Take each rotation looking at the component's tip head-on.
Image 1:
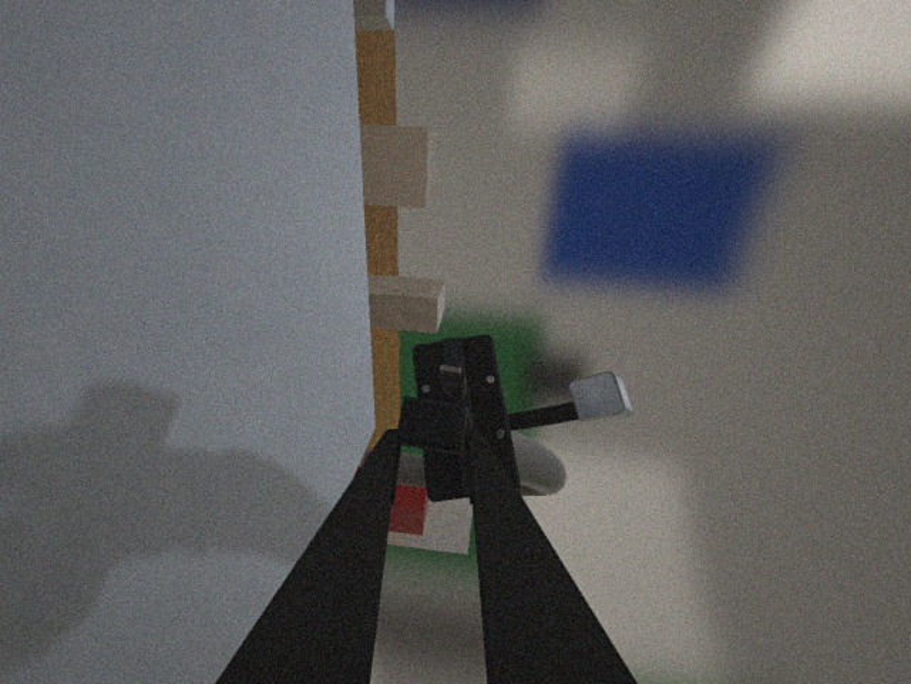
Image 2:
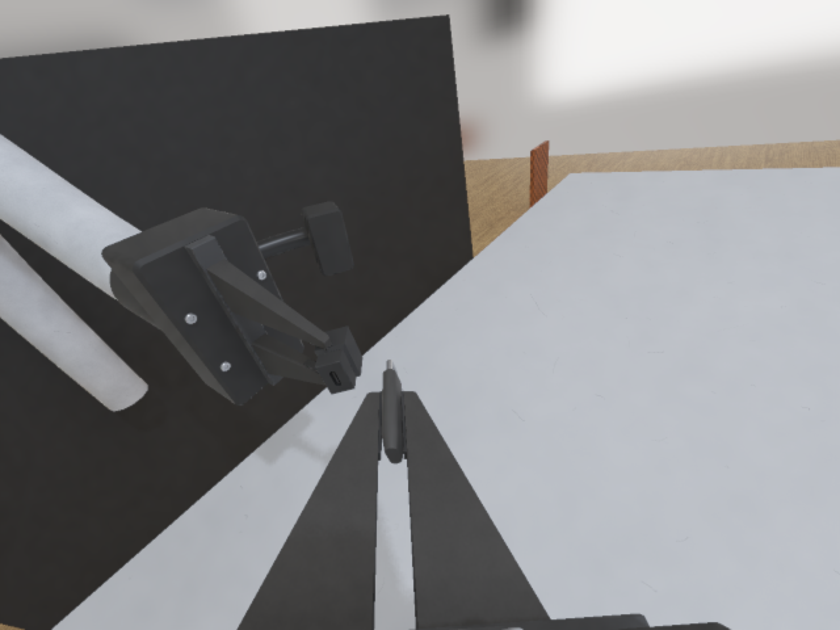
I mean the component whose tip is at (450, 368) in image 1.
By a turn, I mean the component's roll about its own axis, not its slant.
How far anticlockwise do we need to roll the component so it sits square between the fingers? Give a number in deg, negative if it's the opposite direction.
+18.9
